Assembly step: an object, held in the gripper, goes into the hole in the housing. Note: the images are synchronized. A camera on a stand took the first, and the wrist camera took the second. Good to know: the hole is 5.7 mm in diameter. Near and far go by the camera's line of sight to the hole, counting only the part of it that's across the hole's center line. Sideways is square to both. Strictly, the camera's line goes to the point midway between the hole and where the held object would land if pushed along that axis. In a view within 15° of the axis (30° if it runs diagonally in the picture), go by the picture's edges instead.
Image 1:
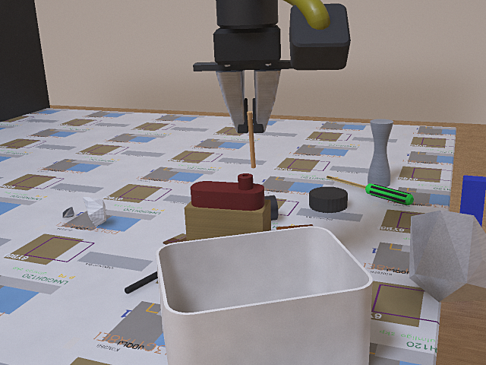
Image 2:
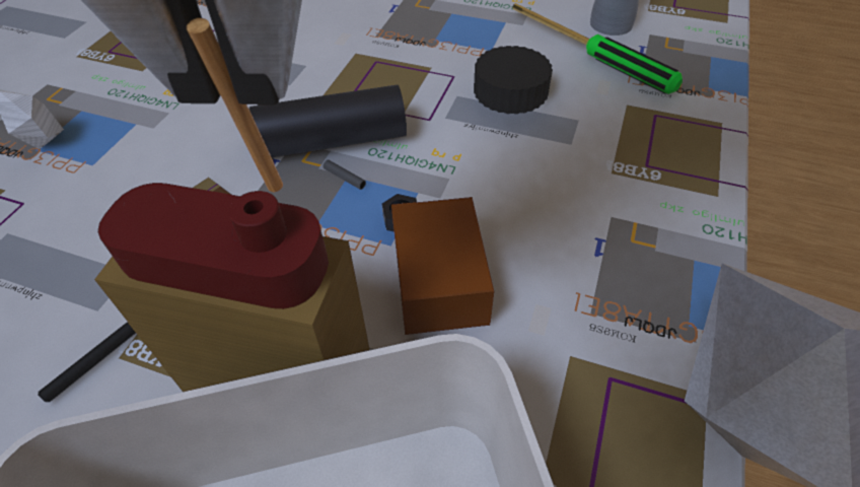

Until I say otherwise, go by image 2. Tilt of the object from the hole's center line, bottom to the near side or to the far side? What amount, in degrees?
far side, 8°

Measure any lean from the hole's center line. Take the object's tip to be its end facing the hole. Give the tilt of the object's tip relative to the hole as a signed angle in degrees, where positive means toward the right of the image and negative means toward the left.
+6°

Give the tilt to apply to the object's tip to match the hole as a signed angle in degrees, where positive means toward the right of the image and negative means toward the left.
-6°
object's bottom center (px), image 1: (253, 167)
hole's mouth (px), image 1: (245, 175)
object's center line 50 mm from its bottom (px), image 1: (249, 116)
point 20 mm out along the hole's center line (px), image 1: (244, 154)
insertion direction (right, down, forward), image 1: [0.03, 0.95, 0.32]
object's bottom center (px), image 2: (275, 185)
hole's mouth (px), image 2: (253, 207)
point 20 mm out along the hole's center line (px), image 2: (234, 154)
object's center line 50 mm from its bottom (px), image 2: (205, 41)
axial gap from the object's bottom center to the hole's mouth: 0.007 m
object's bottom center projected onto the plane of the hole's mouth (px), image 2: (280, 204)
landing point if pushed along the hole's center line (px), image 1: (253, 174)

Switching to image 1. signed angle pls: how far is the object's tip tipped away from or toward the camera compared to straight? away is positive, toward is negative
+10°

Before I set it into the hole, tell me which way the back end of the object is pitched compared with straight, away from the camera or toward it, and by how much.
Toward the camera by 10°

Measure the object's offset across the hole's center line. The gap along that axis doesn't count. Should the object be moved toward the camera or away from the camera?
toward the camera
